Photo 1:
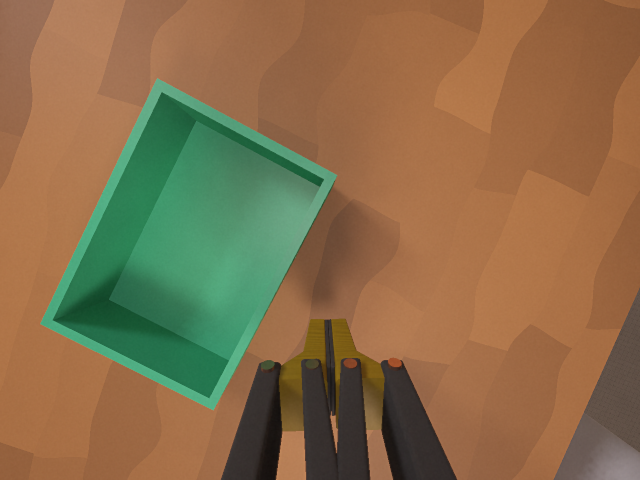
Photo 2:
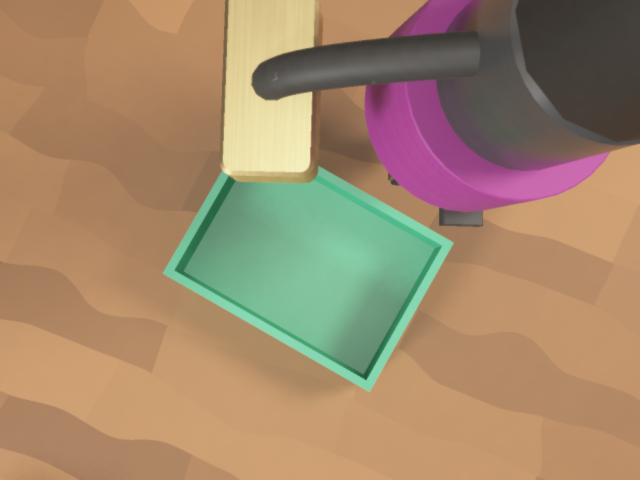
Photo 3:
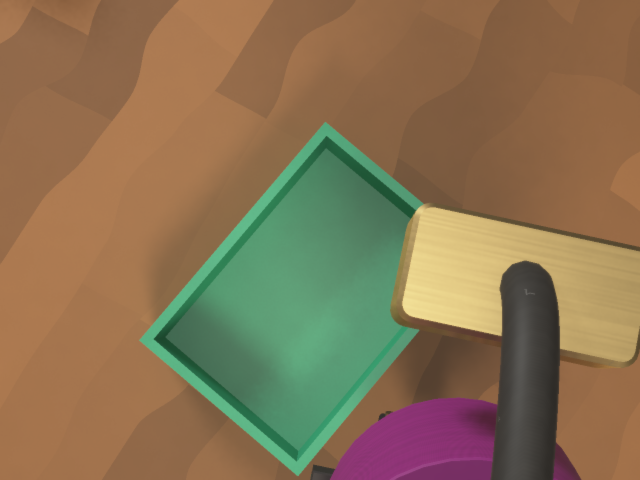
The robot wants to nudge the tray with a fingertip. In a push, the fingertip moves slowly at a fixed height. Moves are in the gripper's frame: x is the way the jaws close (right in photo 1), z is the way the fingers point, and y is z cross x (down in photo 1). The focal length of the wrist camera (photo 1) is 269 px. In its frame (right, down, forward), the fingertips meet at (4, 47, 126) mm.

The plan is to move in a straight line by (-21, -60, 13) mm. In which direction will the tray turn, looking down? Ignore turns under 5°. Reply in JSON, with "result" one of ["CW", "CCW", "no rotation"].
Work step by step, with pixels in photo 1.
The push goes from (328, 339) to (280, 209).
In photo 1, it goes mostly up.
The center of mass is at (207, 246). Projected to the push's height, it's at (197, 248).
The push's line passes right of the center of mass.
Pushing up, right of the center of mass, turns it counterclockwise.
Answer: {"result": "CCW"}
